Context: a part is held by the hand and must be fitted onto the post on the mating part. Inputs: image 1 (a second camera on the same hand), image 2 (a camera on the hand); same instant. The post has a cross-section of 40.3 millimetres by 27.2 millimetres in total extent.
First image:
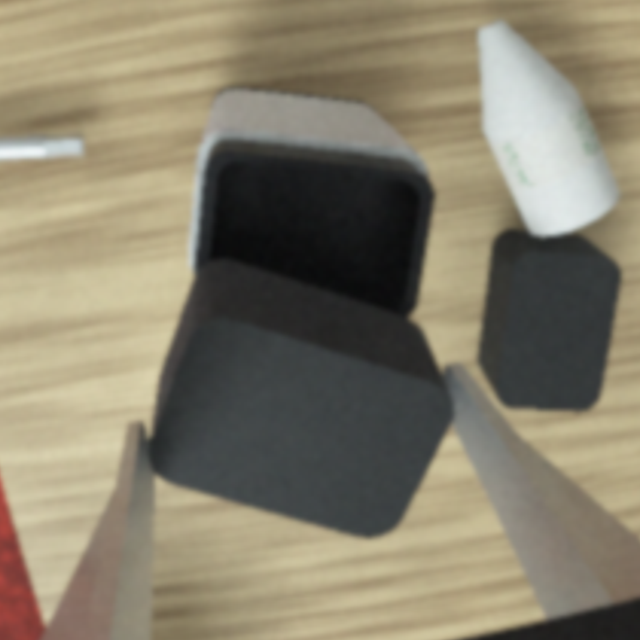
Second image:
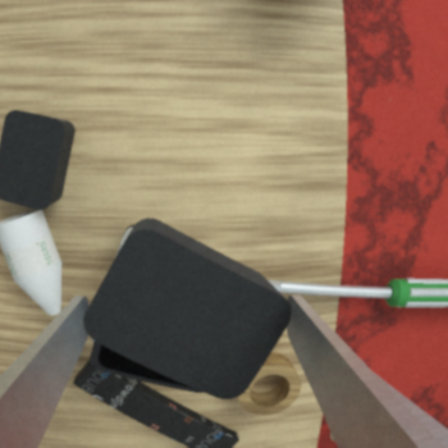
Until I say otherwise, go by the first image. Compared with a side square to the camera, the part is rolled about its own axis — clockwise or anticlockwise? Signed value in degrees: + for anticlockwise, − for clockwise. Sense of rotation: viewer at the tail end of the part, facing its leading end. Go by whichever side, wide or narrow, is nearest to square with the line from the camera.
-27
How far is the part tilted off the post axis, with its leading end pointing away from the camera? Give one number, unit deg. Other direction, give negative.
-5
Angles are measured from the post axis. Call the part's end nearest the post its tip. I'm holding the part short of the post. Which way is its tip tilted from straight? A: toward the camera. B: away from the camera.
A
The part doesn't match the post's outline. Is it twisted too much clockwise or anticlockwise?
clockwise
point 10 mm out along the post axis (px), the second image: (159, 365)
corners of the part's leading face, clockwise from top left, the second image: (141, 210), (274, 279), (223, 364), (92, 300)
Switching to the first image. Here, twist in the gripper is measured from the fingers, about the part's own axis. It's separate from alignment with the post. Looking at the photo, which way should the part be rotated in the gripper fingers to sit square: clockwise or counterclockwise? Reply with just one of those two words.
counterclockwise
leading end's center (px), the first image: (292, 364)
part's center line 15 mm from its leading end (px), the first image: (297, 405)
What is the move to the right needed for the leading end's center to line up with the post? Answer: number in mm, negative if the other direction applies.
+7
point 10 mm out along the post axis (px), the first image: (317, 252)
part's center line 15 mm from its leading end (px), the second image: (186, 308)
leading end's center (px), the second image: (183, 292)
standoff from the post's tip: 4 mm
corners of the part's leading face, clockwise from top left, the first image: (202, 250), (437, 327), (371, 466), (149, 400)
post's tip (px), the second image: (159, 348)
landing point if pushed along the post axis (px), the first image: (291, 356)
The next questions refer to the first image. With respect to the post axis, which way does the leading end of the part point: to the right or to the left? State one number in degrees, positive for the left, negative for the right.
0
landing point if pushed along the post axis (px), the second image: (183, 287)
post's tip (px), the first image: (313, 238)
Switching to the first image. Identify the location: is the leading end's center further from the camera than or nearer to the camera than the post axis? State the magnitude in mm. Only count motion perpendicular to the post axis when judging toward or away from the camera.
further, 21 mm
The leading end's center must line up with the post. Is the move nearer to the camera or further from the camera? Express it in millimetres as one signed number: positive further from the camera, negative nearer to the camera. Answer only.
-21
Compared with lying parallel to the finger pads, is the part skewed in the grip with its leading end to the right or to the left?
right
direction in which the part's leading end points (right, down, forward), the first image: [0.06, -0.42, 0.91]
